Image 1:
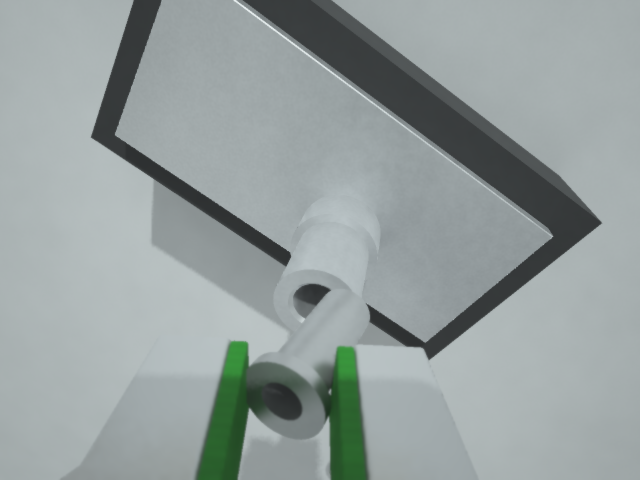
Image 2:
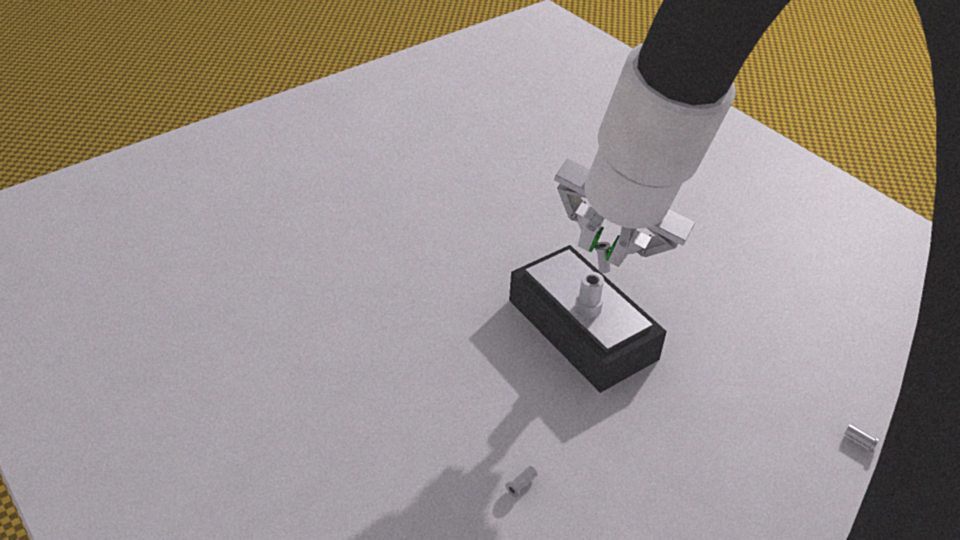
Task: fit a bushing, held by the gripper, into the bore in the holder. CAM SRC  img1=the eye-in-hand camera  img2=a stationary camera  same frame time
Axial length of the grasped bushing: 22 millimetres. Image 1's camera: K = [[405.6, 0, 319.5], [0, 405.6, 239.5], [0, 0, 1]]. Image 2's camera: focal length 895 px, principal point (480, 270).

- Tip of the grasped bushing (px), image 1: (345, 311)
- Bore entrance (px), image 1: (315, 306)
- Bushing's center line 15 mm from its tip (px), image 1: (306, 366)
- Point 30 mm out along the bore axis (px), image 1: (268, 445)
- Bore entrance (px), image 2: (592, 279)
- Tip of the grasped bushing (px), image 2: (604, 270)
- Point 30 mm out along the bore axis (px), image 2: (597, 250)
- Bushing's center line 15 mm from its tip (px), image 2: (603, 253)
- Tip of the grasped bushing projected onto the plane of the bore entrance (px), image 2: (603, 277)
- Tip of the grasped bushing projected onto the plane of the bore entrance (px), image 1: (351, 286)
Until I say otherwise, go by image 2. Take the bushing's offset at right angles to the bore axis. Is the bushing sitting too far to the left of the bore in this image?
No
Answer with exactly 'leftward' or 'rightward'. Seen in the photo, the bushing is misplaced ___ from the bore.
rightward
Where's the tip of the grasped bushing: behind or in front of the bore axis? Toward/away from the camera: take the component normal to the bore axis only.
Behind
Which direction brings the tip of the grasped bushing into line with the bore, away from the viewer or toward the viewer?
Toward
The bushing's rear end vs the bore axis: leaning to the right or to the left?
Left
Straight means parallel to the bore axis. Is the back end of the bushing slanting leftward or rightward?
It slants leftward.
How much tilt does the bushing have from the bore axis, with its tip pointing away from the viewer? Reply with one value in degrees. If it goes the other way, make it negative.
-7
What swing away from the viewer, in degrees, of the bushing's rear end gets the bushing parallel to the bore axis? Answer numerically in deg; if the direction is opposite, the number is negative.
-7
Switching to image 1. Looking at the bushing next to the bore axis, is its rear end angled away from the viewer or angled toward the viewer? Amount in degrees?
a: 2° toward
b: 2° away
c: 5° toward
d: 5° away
a
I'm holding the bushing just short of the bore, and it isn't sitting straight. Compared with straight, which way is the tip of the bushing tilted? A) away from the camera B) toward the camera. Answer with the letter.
A
